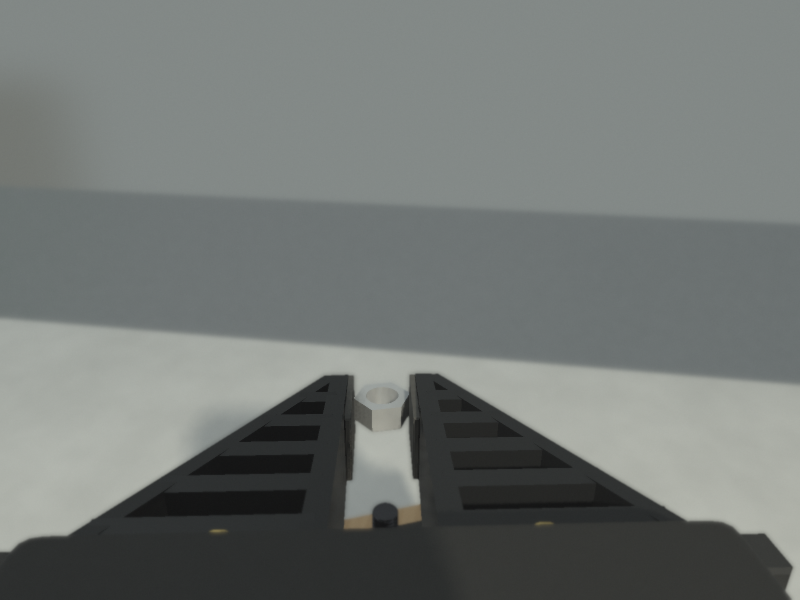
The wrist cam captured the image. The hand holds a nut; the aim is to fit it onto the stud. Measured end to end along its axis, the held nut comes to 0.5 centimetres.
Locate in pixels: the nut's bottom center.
x=382, y=417
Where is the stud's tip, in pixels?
x=385, y=511
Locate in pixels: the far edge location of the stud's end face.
x=385, y=501
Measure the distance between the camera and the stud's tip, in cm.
13.3 cm
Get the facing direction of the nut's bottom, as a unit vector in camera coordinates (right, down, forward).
[0.00, 0.93, 0.37]
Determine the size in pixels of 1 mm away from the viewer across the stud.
3.3
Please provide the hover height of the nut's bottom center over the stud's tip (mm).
26.0
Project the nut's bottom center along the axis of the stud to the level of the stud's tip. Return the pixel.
x=382, y=519
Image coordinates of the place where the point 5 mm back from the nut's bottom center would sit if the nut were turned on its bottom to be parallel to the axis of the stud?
x=382, y=396
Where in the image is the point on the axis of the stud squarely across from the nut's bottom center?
x=385, y=410
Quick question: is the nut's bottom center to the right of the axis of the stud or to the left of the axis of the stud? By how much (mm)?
0.6 mm left
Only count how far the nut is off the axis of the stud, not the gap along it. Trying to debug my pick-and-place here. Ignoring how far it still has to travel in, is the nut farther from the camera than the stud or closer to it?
Closer
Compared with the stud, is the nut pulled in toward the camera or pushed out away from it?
Pulled in
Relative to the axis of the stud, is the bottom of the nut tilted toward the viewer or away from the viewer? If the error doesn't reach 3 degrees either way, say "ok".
ok
